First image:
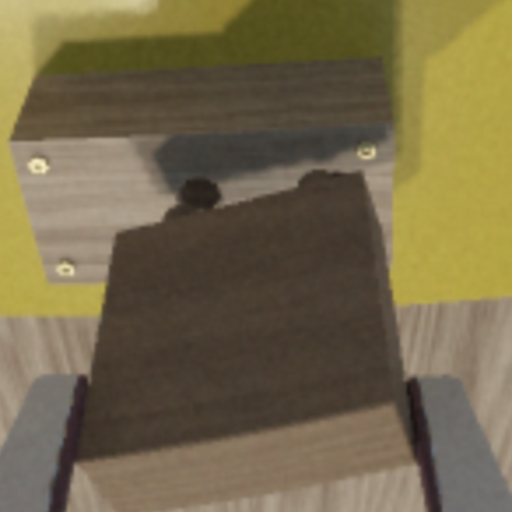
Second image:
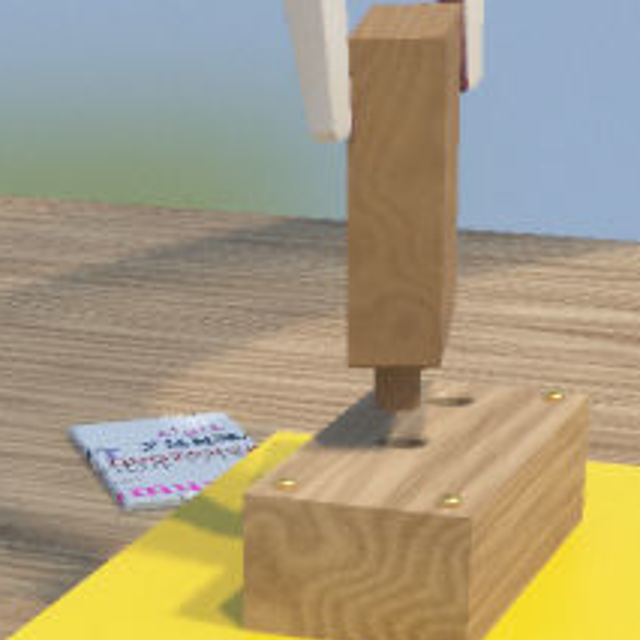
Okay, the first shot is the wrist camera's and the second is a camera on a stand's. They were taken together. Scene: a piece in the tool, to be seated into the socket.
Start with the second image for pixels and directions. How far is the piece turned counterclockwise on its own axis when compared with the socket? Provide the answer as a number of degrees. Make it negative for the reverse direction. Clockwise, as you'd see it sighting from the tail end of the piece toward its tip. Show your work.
Across its tip, its midline runs from (381, 387) to (424, 387)
Matched to the socket, that would run from (382, 385) to (423, 388)
So it's rolled about 14° counterclockwise
Answer: 14
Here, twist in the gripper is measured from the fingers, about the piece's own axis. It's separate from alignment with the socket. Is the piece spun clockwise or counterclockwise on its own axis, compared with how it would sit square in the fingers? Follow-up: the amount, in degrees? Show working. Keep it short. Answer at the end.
Across its tip, its midline runs from (381, 387) to (424, 387)
Square in the fingers, that would run from (383, 385) to (423, 388)
So it's rolled about 18° counterclockwise
Answer: 18° counterclockwise
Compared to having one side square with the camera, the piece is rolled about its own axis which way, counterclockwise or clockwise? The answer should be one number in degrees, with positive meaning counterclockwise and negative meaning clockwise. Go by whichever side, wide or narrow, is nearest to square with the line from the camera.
-4
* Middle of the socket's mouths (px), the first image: (267, 194)
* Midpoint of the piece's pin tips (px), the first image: (249, 201)
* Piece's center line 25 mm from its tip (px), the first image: (248, 291)
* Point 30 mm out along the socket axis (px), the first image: (266, 301)
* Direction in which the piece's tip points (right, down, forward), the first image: [0.00, -0.50, 0.87]
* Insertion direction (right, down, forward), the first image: [0.01, -0.52, 0.86]
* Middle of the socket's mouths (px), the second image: (426, 419)
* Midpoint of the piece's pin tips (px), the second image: (403, 387)
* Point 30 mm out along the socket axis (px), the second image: (432, 252)
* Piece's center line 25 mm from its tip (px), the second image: (404, 245)
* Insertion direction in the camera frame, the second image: [0.03, 0.89, 0.46]
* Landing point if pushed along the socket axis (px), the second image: (402, 422)
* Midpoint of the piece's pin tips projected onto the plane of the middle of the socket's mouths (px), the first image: (250, 180)
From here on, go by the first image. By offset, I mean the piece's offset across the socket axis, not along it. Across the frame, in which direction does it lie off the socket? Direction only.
left
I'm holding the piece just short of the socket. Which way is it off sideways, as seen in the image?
Left.
